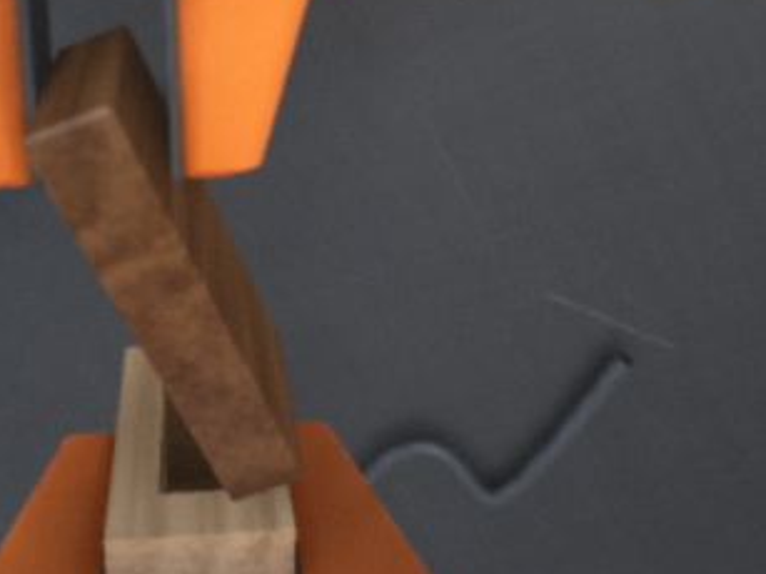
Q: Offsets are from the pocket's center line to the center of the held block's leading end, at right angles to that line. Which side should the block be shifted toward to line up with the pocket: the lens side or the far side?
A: the far side

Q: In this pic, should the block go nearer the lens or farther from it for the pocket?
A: Farther

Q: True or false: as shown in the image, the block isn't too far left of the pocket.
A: True

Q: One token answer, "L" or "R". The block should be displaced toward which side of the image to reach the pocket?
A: L

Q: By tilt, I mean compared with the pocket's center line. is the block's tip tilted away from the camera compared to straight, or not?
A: yes

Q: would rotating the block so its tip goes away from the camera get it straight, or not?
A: no

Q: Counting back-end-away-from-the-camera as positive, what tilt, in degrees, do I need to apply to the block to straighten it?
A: 10 degrees

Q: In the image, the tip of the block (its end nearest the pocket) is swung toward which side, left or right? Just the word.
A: right

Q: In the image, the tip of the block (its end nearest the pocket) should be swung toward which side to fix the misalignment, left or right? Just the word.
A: left

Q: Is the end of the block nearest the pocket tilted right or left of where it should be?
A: right
